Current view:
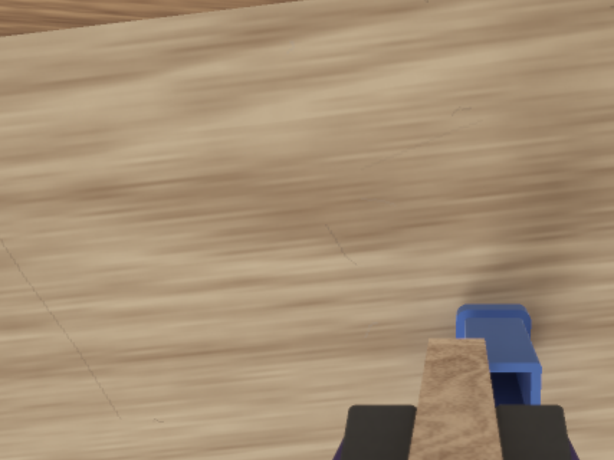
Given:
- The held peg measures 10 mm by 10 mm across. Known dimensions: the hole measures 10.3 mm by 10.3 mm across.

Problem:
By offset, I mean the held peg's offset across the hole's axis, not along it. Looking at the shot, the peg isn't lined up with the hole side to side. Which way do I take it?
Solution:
Right
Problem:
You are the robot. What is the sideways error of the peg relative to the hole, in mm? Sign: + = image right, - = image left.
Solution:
-8.0 mm
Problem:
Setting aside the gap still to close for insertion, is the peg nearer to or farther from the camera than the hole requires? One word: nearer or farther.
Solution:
nearer
